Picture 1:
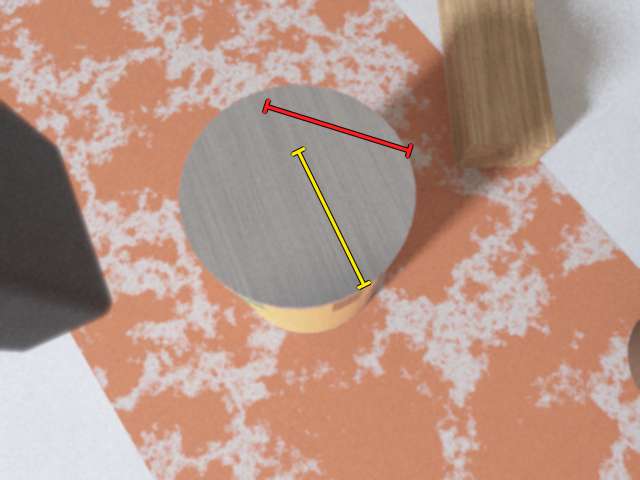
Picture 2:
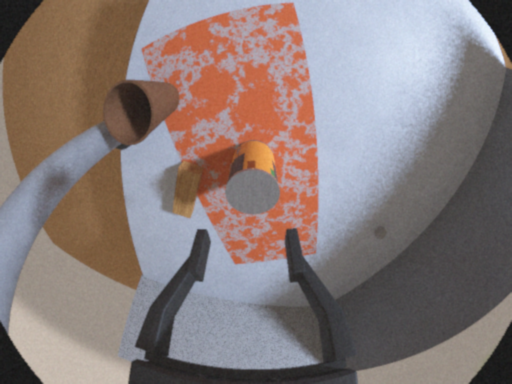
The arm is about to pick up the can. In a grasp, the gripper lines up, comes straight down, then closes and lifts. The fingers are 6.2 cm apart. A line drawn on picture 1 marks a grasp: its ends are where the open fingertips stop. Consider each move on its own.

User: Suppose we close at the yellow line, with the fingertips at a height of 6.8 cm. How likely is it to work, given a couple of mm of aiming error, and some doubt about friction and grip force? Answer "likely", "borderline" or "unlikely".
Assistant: unlikely

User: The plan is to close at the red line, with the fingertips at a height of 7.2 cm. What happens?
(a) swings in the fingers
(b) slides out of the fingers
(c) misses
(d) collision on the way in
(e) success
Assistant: b
